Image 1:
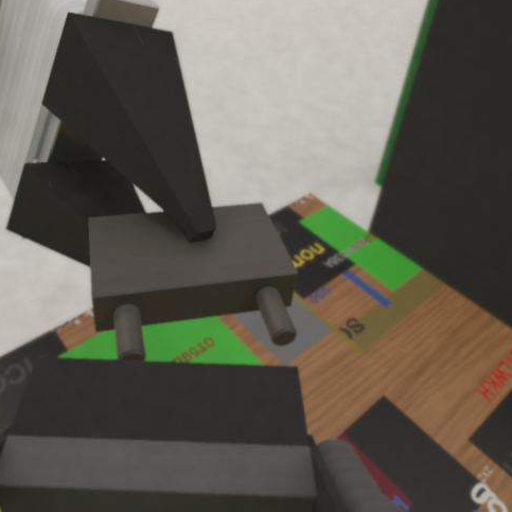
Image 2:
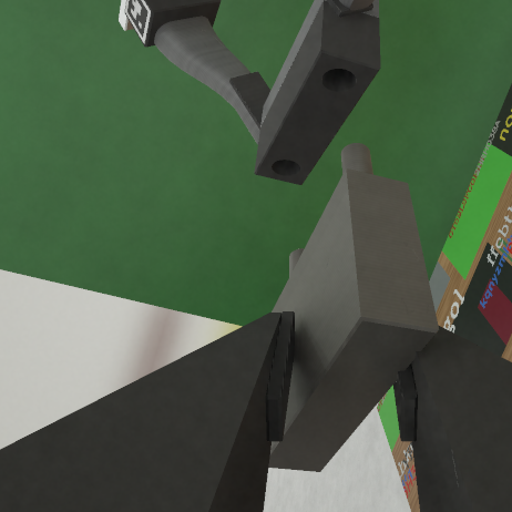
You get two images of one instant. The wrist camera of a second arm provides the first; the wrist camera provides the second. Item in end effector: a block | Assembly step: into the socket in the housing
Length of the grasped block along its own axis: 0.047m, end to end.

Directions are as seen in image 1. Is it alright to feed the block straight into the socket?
Not yet. Swing the block's tail end 14° to the right, pivoting on its leading end. Move the block 9 mm to the left and 8 mm nearer to the camera. Then guide it straight in.
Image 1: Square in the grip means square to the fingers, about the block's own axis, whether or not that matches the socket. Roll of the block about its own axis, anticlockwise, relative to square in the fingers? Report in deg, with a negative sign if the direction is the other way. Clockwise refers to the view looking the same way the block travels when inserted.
-21
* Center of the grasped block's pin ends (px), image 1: (210, 349)
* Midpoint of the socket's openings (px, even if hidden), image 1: (168, 382)
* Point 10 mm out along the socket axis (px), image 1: (172, 341)
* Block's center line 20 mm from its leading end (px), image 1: (194, 288)
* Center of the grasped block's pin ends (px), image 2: (326, 207)
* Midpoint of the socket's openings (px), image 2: (309, 128)
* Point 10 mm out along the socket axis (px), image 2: (307, 163)
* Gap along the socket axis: 15 mm
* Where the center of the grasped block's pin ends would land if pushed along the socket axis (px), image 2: (328, 155)
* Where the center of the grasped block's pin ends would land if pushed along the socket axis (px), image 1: (209, 408)
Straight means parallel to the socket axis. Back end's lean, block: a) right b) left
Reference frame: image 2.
a
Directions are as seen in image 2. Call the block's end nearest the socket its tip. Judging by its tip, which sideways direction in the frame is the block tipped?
Left
